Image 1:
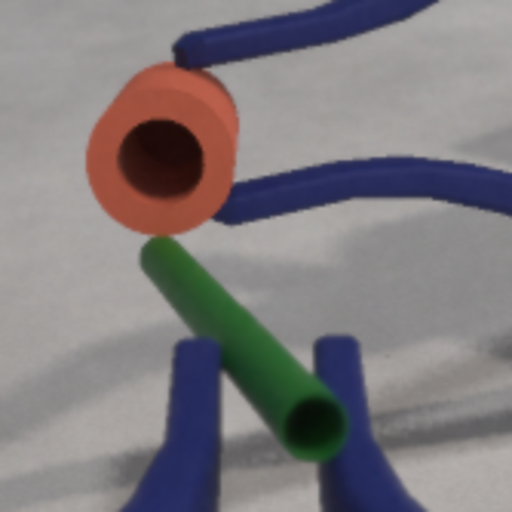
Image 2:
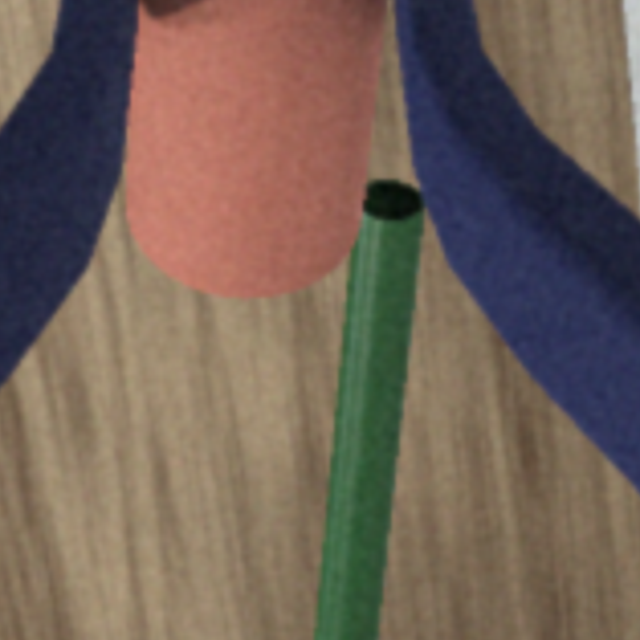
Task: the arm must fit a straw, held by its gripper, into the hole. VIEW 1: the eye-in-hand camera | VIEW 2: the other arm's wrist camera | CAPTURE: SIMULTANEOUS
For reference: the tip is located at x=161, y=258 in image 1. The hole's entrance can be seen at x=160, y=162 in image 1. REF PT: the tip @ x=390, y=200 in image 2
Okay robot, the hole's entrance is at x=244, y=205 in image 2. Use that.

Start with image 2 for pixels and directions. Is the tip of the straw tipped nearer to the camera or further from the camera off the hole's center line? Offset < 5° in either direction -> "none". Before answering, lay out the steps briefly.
Tip at x=390, y=200
30 mm back along its center line: x=356, y=538
If it were straight, that would be at x=354, y=474
The difference has a component of 68.4 px nearer to the camera
At about 11.76 px/mm, that's 68.4 / 11.76 = 5.8 mm
Its tail end leans asin(5.8 / 30) = 11° that way, so its tip points further from the camera
So: Further

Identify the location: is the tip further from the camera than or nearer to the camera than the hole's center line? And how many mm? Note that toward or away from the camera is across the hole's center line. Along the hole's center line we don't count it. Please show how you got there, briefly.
Tip at x=390, y=200, hole at x=244, y=205
Gap along the axis ≈ 0.6 mm
Pushed straight in, it lands at x=391, y=194
Its miss has a component of 27.4 px further from the camera
Scale that way ≈ 11.52 px/mm
Offset = 27.4 / 11.52 = 2.4 mm
So: Further, 2.4 mm

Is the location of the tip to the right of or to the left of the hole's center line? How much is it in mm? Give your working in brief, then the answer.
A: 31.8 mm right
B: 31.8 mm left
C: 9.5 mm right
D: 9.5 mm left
Tip at x=390, y=200, hole at x=244, y=205
Gap along the axis ≈ 0.6 mm
Pushed straight in, it lands at x=391, y=194
Its miss has a component of 145.5 px to the right
Scale that way ≈ 15.25 px/mm
Offset = 145.5 / 15.25 = 9.5 mm
So: C
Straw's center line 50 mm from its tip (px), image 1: x=252, y=358
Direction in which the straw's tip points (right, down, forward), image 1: [-0.21, -0.16, 0.96]
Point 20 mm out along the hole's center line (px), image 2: x=229, y=396
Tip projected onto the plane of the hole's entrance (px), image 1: x=161, y=256
